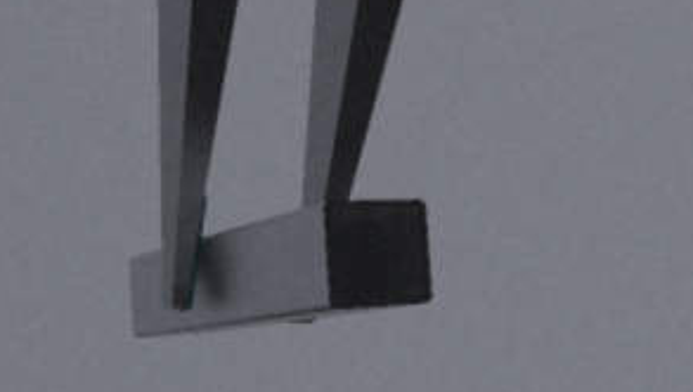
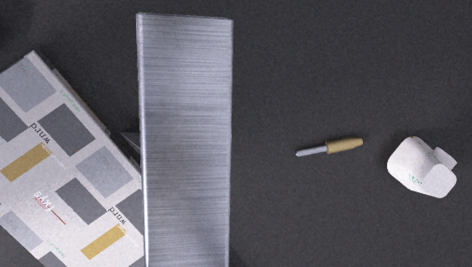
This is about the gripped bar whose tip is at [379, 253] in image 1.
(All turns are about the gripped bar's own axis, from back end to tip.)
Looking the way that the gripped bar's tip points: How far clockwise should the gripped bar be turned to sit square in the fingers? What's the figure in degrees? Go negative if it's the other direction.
-10

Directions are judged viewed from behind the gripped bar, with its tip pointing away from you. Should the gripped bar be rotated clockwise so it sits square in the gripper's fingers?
no

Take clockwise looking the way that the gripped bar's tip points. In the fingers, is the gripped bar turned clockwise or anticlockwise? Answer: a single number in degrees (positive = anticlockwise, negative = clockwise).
-10

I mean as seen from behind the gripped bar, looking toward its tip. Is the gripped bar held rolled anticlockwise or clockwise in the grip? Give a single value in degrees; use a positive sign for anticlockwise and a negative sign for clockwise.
-10
